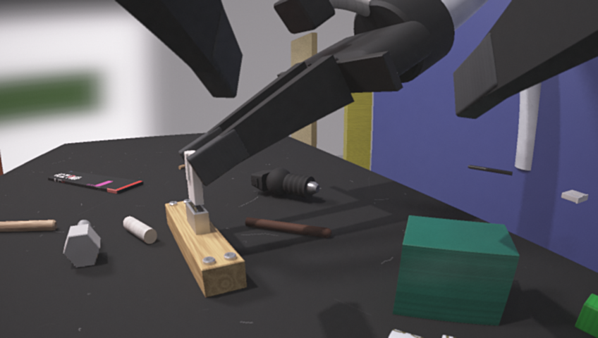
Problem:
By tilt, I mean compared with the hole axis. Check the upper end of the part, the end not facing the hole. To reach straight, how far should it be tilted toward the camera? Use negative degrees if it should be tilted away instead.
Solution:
5°

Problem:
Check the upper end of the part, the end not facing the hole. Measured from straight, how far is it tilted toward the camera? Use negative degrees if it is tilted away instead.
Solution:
-5°

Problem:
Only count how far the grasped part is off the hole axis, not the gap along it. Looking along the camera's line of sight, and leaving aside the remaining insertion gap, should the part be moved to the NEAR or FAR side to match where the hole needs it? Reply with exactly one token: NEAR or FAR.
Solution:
NEAR
